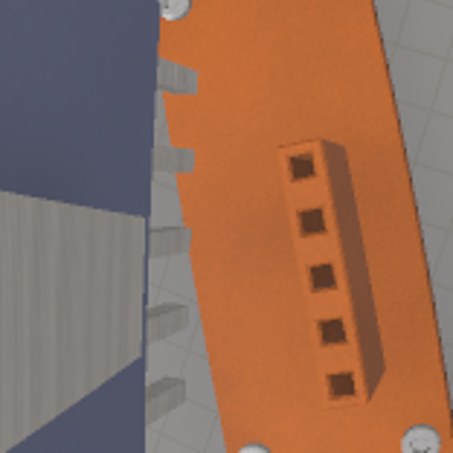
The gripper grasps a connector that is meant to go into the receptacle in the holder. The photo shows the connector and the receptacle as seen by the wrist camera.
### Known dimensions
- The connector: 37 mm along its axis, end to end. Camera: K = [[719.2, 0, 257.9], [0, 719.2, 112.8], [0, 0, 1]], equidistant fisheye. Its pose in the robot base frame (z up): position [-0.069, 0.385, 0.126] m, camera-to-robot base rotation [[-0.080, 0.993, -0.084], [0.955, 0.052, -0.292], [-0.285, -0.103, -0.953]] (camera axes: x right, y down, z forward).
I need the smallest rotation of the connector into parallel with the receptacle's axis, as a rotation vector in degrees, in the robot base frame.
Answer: [-2, -1, 0]

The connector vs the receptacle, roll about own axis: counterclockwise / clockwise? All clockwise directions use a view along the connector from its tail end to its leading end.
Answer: clockwise

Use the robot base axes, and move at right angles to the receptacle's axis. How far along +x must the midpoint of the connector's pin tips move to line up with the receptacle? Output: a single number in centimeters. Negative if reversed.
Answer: 0.6

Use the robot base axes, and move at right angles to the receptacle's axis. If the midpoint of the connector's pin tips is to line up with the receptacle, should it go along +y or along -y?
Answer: +y

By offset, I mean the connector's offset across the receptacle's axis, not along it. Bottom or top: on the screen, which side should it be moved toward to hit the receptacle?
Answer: bottom

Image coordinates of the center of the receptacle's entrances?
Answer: [322, 276]

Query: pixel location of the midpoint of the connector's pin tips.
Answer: [180, 238]

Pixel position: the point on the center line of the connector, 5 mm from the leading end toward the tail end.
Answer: [158, 242]

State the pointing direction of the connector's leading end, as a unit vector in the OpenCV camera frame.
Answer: [0.31, 0.10, 0.94]

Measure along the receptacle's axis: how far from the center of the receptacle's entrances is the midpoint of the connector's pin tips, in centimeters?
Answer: Unclear from nearly end-on: about 2.7 to 3.8 cm. A look from the side would help.

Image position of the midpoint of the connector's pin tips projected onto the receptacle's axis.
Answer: [259, 312]

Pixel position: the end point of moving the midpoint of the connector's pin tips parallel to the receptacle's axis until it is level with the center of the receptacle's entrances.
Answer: [264, 225]

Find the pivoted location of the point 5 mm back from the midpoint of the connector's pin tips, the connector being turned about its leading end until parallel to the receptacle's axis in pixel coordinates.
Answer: [159, 241]
